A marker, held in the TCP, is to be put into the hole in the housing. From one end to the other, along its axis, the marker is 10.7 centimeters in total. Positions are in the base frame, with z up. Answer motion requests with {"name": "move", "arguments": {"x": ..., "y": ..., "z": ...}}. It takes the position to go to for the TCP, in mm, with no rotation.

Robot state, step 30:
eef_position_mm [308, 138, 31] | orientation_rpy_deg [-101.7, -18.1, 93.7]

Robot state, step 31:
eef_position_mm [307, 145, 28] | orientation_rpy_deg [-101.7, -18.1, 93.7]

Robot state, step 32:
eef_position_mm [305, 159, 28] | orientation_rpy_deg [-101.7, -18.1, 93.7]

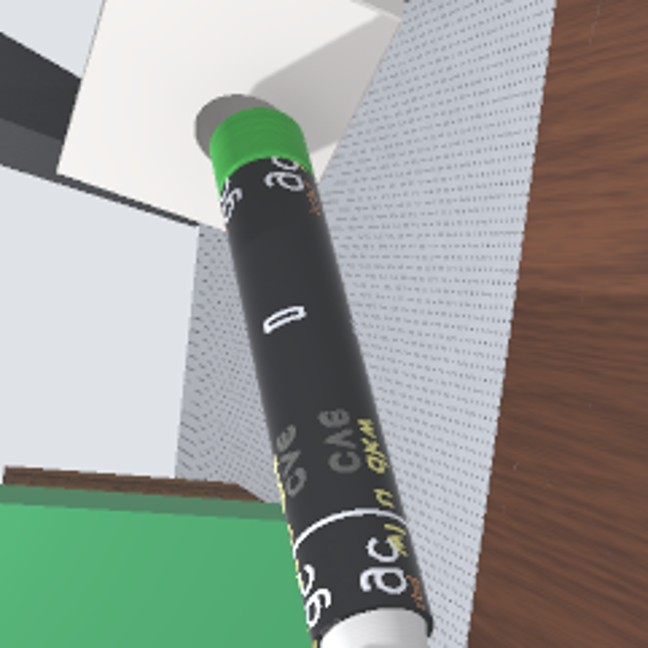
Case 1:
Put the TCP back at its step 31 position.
{"name": "move", "arguments": {"x": 307, "y": 145, "z": 28}}
